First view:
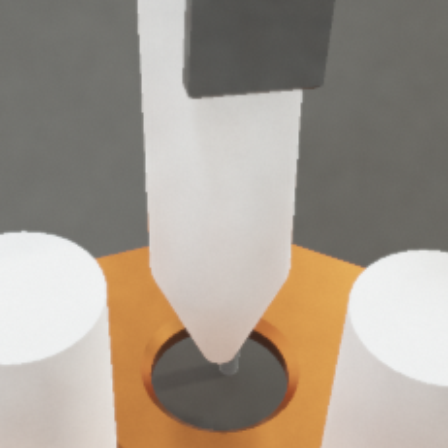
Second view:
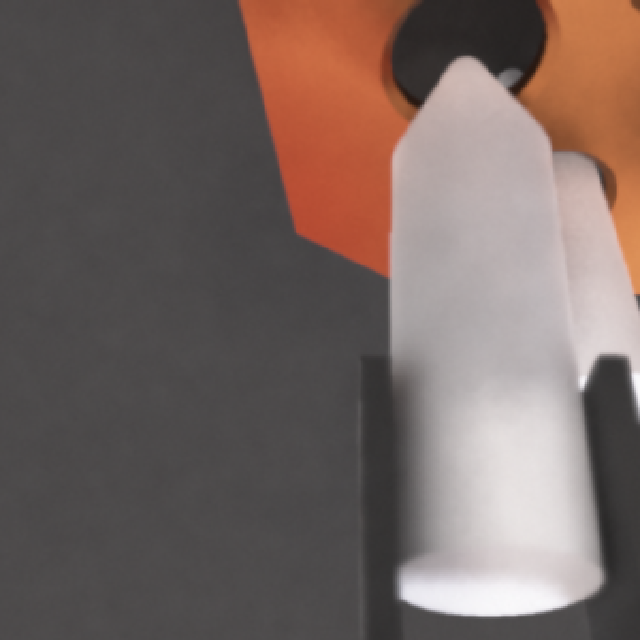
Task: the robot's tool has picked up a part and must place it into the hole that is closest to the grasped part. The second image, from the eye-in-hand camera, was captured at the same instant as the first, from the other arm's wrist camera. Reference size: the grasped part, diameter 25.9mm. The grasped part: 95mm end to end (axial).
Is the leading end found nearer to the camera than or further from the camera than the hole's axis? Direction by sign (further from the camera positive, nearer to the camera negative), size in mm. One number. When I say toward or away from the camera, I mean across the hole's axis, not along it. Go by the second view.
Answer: -0.4
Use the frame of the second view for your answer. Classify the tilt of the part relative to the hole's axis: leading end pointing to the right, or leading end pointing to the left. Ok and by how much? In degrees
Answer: 6° right
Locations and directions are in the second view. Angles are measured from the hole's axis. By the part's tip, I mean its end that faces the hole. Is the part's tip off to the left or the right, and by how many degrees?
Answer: The right, 6°
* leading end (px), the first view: (219, 351)
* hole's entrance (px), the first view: (220, 367)
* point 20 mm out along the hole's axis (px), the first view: (224, 300)
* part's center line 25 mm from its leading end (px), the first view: (220, 255)
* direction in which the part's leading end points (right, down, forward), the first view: [0.01, 0.77, 0.64]
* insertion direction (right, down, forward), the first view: [-0.02, 0.70, 0.71]
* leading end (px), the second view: (464, 73)
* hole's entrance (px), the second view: (470, 61)
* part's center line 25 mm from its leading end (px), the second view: (470, 175)
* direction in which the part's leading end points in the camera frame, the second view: [0.03, -0.88, 0.47]
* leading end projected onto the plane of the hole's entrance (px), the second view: (462, 61)
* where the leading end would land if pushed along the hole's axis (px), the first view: (218, 361)
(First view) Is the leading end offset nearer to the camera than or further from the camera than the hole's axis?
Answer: further
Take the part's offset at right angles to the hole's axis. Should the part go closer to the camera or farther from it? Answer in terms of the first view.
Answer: Closer
